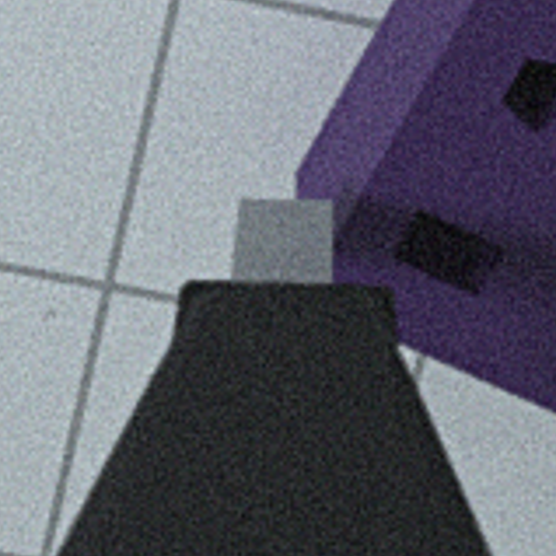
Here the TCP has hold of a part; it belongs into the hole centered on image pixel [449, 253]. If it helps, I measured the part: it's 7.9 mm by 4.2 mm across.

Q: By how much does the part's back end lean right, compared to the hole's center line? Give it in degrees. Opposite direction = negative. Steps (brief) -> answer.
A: Tip at (285, 219)
10 mm back along its center line: (281, 287)
If it were straight, that would be at (286, 284)
The difference has a component of 5.5 px left
At about 12.57 px/mm, that's 5.5 / 12.57 = 0.4 mm
Its back end leans asin(0.4 / 10) = 2° that way, so its tip points right
So: -2
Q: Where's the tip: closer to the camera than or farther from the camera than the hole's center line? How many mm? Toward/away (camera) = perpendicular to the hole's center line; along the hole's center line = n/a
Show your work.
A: Tip at (285, 219), hole at (449, 253)
Gap along the axis ≈ 1.3 mm
Pushed straight in, it lands at (284, 211)
Its miss has a component of 63.6 px closer to the camera
Scale that way ≈ 10.26 px/mm
Offset = 63.6 / 10.26 = 6.2 mm
So: Closer, 6.2 mm
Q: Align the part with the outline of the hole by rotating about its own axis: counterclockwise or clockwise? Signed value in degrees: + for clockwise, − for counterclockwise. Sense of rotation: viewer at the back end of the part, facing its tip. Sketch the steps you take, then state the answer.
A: Across its tip, its midline runs from (239, 217) to (330, 220)
Matched to the hole, that would run from (244, 200) to (325, 238)
So it's rolled about 26° counterclockwise
So: 26
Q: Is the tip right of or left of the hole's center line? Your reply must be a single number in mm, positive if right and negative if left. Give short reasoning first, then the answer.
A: Tip at (285, 219), hole at (449, 253)
Gap along the axis ≈ 1.3 mm
Pushed straight in, it lands at (284, 211)
Its miss has a component of 157.6 px left
Scale that way ≈ 11.36 px/mm
Offset = 157.6 / 11.36 = 13.9 mm
So: -13.9
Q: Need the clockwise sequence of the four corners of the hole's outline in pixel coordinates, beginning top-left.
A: (419, 208), (507, 249), (478, 297), (390, 257)
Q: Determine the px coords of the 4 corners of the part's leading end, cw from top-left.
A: (239, 196), (331, 198), (329, 242), (238, 239)
